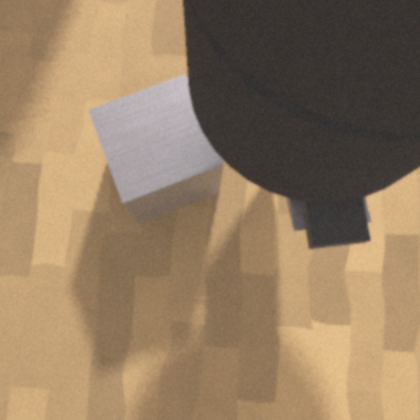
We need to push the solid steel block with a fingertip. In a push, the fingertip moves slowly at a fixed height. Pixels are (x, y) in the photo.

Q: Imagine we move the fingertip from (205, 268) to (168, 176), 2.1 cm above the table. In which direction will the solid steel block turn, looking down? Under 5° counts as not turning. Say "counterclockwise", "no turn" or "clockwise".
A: no turn
